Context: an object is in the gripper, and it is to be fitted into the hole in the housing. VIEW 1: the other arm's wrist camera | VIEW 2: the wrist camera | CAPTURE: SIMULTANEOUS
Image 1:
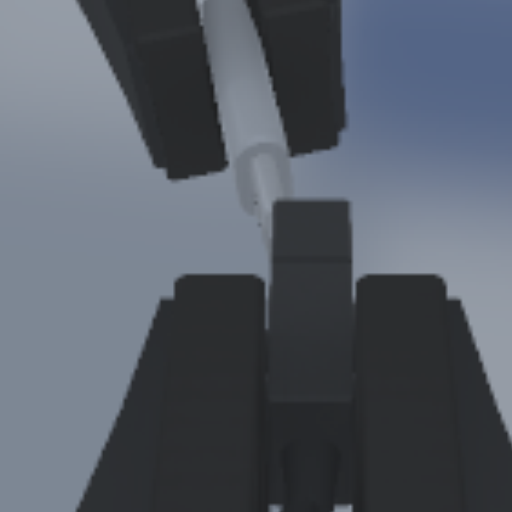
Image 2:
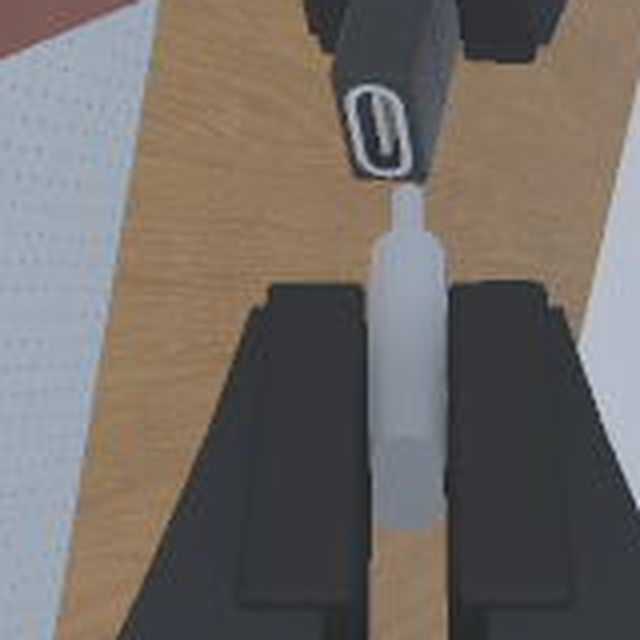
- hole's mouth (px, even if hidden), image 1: (312, 255)
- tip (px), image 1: (278, 237)
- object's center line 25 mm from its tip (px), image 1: (232, 49)
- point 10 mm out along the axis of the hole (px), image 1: (312, 186)
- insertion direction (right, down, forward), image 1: [0.00, 0.74, -0.67]
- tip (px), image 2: (408, 224)
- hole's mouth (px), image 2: (379, 132)
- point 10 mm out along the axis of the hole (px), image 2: (354, 228)
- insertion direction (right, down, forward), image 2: [0.18, -0.86, 0.47]
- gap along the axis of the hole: 7 mm
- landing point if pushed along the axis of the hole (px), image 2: (422, 162)
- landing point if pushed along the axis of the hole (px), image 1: (276, 283)
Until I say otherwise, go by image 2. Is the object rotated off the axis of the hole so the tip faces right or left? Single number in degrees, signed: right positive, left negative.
-8
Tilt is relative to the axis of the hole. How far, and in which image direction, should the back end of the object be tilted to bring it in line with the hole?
8° to the left
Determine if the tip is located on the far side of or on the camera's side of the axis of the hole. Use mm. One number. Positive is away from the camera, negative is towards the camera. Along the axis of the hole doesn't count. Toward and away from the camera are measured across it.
2
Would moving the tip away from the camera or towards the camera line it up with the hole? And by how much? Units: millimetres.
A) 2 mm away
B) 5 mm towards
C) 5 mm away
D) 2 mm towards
D
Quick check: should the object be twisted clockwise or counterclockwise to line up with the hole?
counterclockwise
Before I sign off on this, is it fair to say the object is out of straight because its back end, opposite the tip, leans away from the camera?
No
